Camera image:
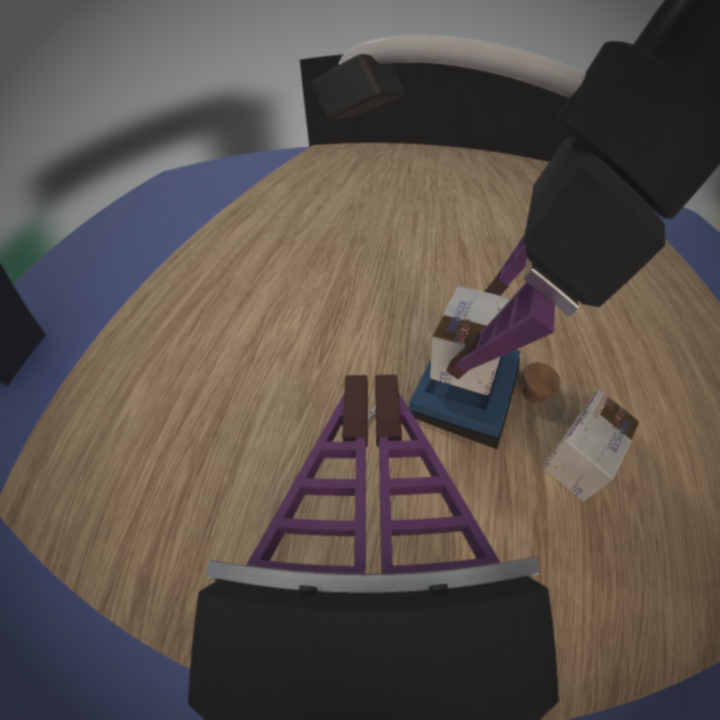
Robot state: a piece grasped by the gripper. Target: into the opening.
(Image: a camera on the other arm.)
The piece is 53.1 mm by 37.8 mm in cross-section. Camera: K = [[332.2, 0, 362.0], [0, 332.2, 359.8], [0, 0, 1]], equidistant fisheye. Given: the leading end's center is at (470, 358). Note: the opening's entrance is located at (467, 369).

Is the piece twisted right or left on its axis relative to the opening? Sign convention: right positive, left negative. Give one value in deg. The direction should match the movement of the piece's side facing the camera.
0
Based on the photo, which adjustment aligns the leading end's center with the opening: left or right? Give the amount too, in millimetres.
1 mm left
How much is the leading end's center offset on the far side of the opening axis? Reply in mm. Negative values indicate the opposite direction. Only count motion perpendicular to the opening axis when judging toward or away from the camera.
0
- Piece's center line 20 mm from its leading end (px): (473, 336)
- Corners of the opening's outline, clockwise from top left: (450, 336), (503, 350), (486, 410), (424, 391)
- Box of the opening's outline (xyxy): [424, 336, 503, 410]
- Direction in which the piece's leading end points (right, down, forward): [0.12, 0.69, 0.71]
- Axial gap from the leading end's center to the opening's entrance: 11 mm
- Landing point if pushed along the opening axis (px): (468, 370)
